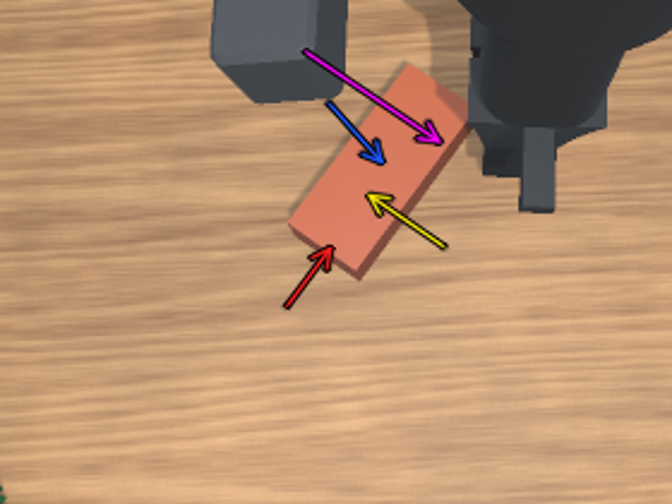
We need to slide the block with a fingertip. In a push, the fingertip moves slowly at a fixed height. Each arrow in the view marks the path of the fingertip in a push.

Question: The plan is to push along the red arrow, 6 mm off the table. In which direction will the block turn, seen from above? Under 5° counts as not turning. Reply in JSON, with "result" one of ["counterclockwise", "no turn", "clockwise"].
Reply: {"result": "no turn"}
